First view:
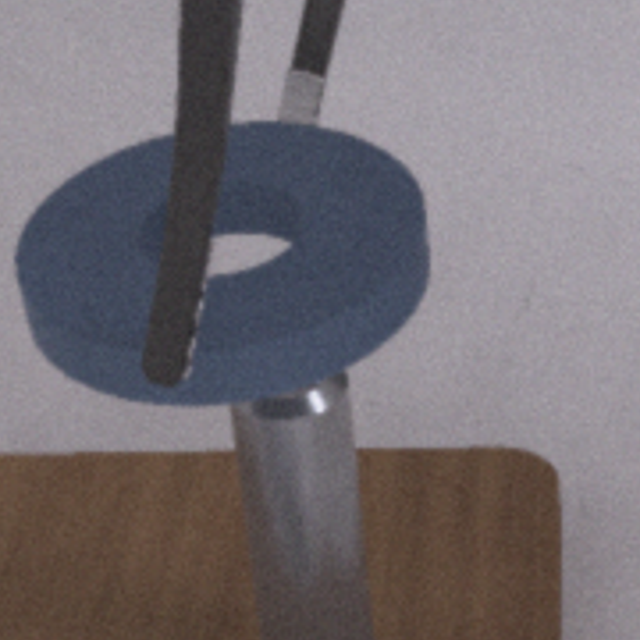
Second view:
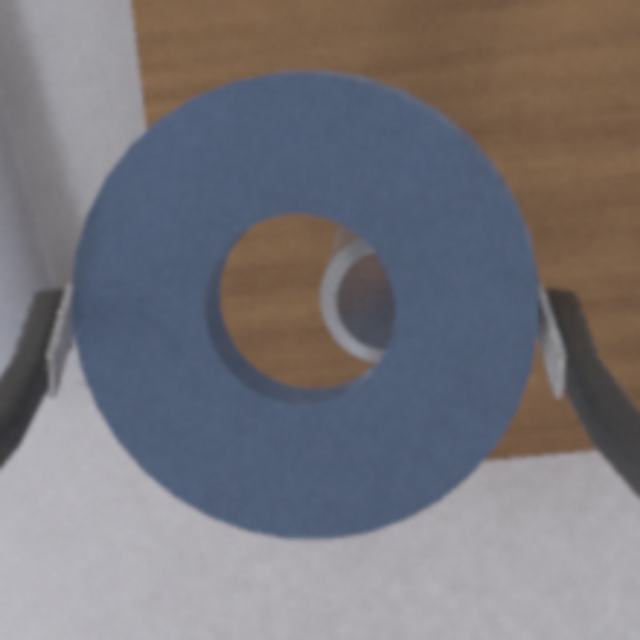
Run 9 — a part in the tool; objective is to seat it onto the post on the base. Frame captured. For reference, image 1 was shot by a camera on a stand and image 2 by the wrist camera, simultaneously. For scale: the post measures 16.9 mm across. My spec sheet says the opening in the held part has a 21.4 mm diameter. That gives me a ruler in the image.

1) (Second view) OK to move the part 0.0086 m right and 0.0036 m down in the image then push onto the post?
Not yet. Swing the part's tail end 6° right, pivoting on its leading end. Then make that move, and slide it straight on.
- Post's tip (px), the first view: (286,373)
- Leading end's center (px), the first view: (229,280)
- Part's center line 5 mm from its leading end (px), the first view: (224,248)
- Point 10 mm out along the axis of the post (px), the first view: (279,310)
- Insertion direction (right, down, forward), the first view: [0.07, 0.89, 0.46]
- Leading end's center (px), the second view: (310,297)
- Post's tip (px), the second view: (386,301)
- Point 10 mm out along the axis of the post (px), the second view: (385,314)
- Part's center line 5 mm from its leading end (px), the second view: (303,304)
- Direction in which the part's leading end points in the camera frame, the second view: [0.17, -0.11, 0.98]
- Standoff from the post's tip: 0.0195 m
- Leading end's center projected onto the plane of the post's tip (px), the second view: (318,272)
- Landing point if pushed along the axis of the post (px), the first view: (245,406)

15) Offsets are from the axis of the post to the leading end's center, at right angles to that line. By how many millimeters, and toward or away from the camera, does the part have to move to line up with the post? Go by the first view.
7.1 mm away from the camera.

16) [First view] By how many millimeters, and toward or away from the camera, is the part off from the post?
7.1 mm toward the camera.
